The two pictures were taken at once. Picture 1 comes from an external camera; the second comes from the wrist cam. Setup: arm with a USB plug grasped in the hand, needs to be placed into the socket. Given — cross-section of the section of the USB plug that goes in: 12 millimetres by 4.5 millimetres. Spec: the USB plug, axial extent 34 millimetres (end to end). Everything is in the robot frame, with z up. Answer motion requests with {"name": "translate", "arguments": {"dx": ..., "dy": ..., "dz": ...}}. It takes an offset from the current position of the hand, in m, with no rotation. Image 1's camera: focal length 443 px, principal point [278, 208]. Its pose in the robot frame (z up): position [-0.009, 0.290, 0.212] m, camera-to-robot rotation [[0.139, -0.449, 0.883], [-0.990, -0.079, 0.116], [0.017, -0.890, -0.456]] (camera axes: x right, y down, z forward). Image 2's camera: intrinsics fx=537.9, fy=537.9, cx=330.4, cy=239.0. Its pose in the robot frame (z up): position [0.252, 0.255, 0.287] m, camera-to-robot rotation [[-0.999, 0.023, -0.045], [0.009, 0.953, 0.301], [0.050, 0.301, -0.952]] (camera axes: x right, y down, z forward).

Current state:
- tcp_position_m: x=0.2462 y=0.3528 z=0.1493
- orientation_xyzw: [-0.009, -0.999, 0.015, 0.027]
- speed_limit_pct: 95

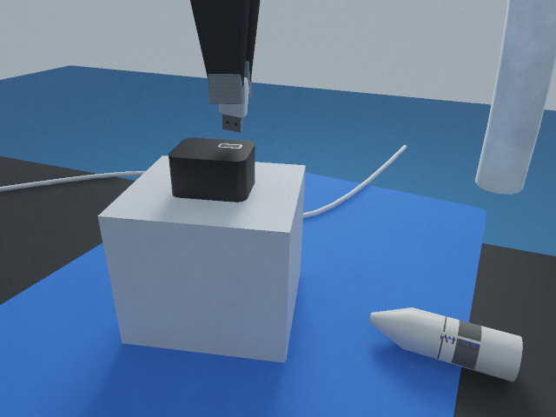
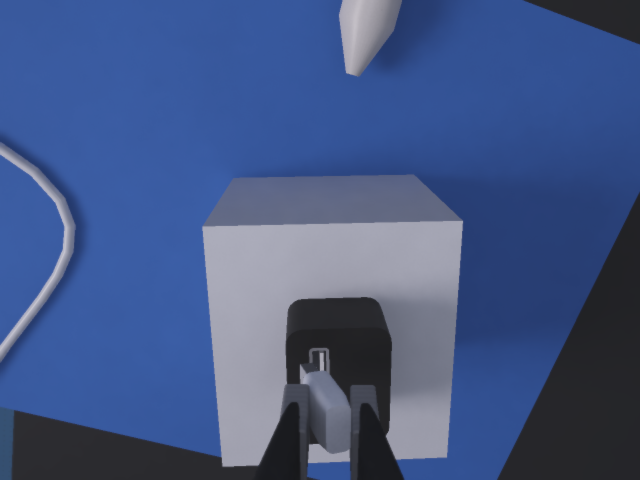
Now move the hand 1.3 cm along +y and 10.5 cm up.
{"name": "translate", "arguments": {"dx": 0.0000, "dy": 0.0130, "dz": 0.1050}}
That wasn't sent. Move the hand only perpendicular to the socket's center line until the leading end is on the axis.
{"name": "translate", "arguments": {"dx": -0.0045, "dy": 0.0005, "dz": 0.0000}}
